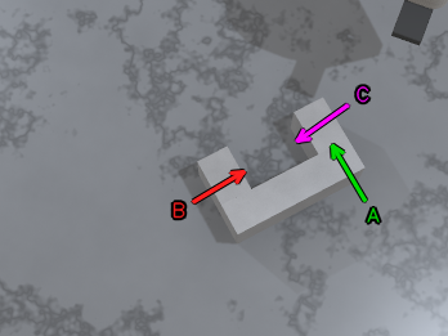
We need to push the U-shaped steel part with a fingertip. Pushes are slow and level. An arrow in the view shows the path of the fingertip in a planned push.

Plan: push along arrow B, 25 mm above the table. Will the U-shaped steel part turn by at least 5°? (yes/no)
yes
